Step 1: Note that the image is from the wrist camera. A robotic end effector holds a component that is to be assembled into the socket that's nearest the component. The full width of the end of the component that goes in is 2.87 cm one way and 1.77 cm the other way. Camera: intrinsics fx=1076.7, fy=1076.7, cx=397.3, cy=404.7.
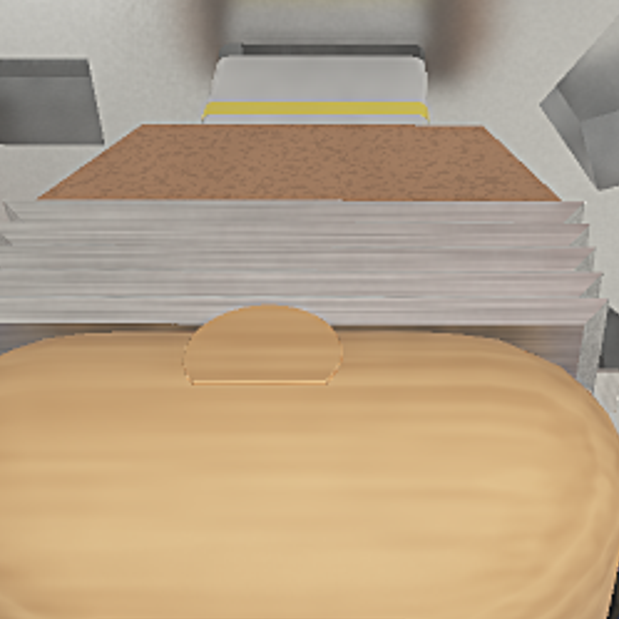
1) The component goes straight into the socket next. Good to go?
Yes. It's lined up and straight, so push it straight in.

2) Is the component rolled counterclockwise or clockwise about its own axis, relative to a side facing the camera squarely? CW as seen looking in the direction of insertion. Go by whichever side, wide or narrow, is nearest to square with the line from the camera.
counterclockwise

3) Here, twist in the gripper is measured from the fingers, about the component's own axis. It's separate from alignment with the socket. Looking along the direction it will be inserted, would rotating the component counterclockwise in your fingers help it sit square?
No

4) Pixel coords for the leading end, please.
(324, 111)

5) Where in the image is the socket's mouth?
(324, 104)

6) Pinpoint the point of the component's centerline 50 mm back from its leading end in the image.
(302, 327)

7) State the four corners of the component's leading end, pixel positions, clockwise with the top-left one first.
(223, 55), (420, 56), (418, 164), (234, 163)

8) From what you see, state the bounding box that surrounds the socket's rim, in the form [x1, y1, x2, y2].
[217, 44, 425, 159]

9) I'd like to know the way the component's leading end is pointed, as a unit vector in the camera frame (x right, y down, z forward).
[0.00, -0.67, 0.74]

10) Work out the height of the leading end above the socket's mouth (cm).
0.23 cm

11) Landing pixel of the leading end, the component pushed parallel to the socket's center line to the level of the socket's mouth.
(324, 104)

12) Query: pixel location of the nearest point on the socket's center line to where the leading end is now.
(323, 111)
